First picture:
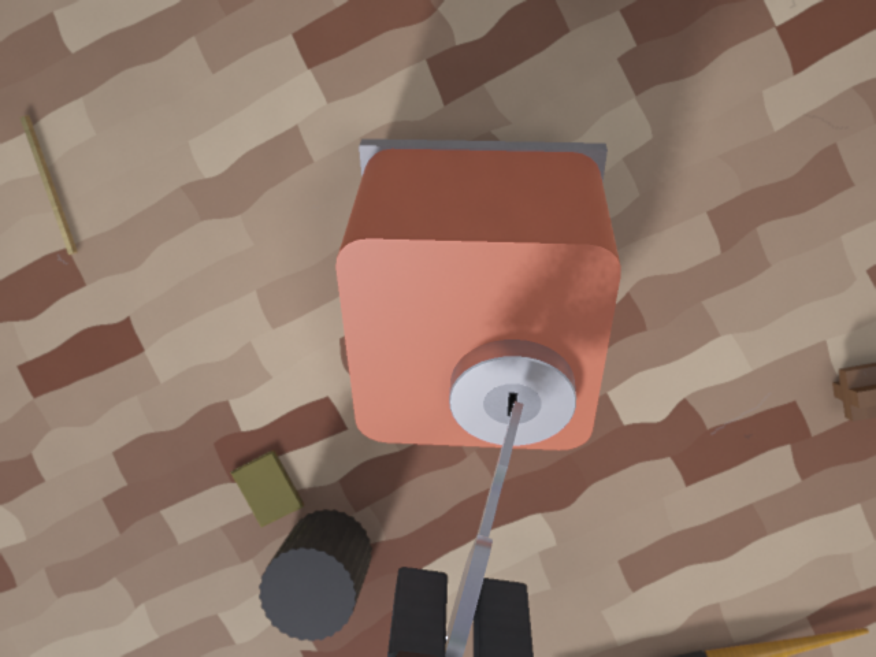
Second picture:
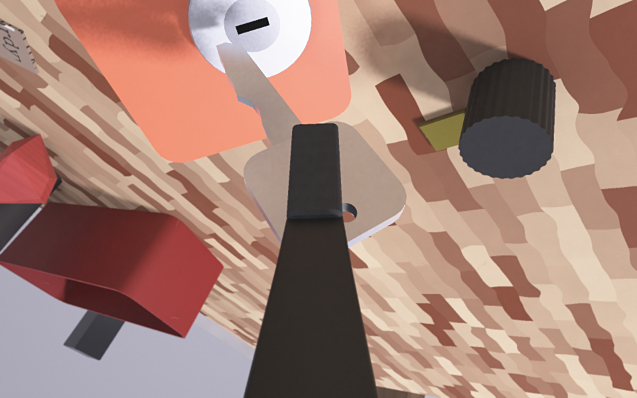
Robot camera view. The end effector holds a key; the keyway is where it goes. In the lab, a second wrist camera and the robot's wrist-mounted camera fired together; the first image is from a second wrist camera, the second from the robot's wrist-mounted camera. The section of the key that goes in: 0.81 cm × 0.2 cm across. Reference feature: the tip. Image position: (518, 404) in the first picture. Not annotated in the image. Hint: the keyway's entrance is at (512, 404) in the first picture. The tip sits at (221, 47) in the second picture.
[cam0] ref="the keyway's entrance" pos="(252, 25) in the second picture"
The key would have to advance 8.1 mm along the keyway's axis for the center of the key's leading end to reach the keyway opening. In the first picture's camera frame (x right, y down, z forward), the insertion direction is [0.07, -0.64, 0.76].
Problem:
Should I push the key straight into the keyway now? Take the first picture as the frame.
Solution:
Not yet. Swing the key's back end 15° to the right and 16° nearer to the camera, pivoting on its tip. Turn it 8° anticlockwise, as seen from its back end. Shift the key 1.5 mm to the left and 8.3 mm further from the camera. Then push it straight in.
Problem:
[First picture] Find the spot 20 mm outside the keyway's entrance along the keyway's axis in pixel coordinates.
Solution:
(513, 469)
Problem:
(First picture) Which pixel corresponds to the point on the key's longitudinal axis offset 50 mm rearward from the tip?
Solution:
(457, 630)
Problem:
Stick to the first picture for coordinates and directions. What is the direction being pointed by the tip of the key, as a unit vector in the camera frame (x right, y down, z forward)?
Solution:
[0.29, -0.81, 0.51]
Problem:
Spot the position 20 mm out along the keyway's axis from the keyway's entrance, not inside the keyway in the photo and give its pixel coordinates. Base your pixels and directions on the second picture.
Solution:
(262, 66)
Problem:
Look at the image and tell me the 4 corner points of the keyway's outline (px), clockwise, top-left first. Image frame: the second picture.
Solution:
(235, 26), (267, 16), (269, 25), (238, 34)
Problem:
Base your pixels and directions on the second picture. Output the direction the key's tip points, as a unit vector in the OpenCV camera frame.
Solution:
[-0.52, -0.73, 0.43]
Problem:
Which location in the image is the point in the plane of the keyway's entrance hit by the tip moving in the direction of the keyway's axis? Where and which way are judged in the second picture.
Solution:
(219, 31)
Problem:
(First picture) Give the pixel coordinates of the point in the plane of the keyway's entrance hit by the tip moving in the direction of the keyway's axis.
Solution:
(518, 379)
